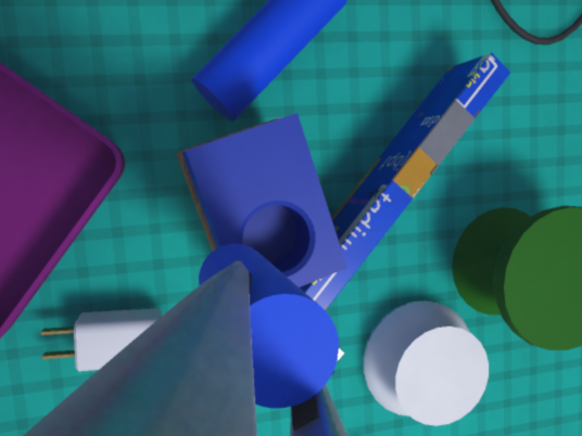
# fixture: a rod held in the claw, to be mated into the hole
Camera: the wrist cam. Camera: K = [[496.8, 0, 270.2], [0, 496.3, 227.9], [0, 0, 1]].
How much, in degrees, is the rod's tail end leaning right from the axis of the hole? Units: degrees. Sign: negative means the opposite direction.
0.0
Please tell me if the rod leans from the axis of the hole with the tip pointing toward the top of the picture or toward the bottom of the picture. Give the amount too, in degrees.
0.0°
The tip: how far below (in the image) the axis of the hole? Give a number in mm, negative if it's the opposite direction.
15.3
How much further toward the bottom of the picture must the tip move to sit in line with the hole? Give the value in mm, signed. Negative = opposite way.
-15.3
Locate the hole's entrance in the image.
(277, 239)
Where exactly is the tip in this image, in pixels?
(234, 278)
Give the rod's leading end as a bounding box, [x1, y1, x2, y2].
[198, 243, 268, 313]
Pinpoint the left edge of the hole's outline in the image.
(243, 240)
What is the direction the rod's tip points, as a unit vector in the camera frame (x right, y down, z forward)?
[-0.21, -0.11, 0.97]
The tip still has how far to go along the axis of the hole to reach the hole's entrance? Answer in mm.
3.9 mm
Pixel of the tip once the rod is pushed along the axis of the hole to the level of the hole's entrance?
(233, 276)
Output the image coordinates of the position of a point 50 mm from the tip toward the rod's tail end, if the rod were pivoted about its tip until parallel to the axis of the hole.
(256, 311)
